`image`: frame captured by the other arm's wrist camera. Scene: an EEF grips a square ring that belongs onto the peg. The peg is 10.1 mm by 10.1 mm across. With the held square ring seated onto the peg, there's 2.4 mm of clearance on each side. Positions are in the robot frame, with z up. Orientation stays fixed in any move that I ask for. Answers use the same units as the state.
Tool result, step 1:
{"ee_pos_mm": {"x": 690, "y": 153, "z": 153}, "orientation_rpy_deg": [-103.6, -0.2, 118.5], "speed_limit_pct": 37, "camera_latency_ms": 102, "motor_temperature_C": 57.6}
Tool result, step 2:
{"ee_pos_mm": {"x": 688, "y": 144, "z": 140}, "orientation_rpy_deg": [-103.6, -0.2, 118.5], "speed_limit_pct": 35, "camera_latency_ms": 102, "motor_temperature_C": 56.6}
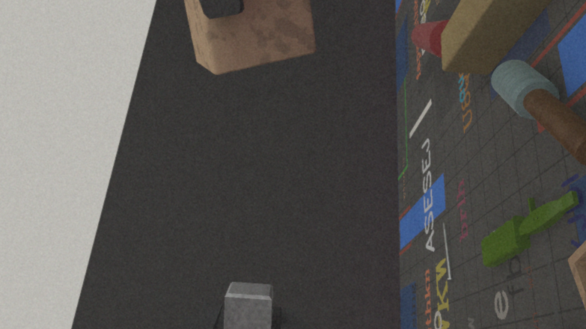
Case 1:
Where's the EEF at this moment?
{"x": 688, "y": 144, "z": 140}
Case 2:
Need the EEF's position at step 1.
{"x": 690, "y": 153, "z": 153}
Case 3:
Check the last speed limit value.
35%
